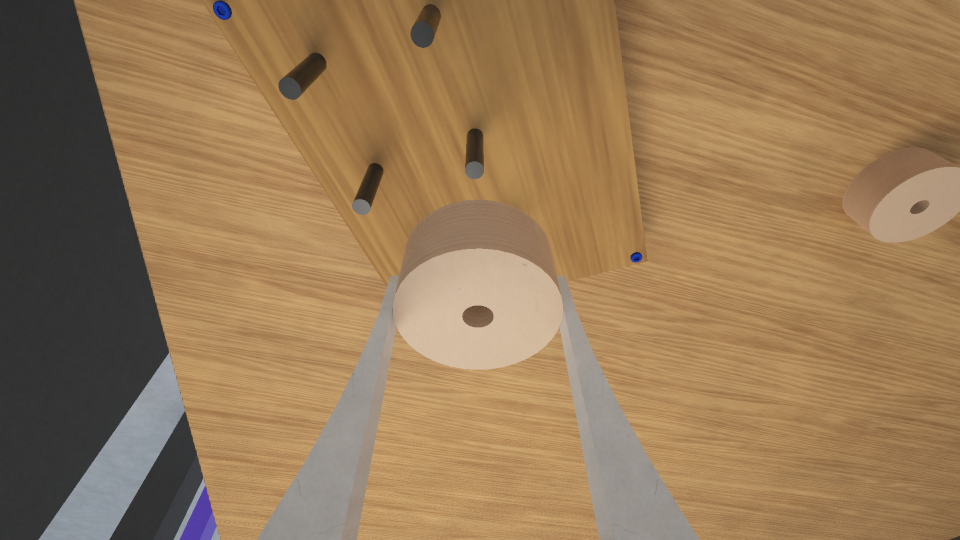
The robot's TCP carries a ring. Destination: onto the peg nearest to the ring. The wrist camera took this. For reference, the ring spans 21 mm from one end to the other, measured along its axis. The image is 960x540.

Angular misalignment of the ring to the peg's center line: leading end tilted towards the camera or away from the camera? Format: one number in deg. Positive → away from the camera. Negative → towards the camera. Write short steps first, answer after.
If it were straight, the ring would be seen about 38° from end-on
It's seen about 38° from end-on
Its rear end leans 38 - 38 = 0°
Final answer: 0
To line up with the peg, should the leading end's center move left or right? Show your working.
Leading end at (477, 263), peg at (474, 170)
Gap along the axis ≈ 52.7 mm
Pushed straight on, it lands at (478, 176)
Its miss has a component of 3.5 px right
Scale that way ≈ 2.66 px/mm
Offset = 3.5 / 2.66 = 1.3 mm
Final answer: Left
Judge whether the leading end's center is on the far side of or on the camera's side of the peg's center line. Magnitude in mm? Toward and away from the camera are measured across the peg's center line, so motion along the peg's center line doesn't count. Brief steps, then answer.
Leading end at (477, 263), peg at (474, 170)
Gap along the axis ≈ 52.7 mm
Pushed straight on, it lands at (478, 176)
Its miss has a component of 6.4 px away from the camera
Scale that way ≈ 2.45 px/mm
Offset = 6.4 / 2.45 = 2.6 mm
Final answer: 2.6 mm to the far side
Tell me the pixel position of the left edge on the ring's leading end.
(404, 263)
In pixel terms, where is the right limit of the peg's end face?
(484, 170)
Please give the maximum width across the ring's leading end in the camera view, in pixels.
147
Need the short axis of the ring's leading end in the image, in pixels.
116
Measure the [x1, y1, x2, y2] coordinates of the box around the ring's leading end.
[404, 199, 551, 315]
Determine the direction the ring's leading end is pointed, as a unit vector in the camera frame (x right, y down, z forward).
[0.00, -0.65, 0.76]
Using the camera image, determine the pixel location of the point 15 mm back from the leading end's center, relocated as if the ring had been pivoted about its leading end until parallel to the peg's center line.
(477, 299)
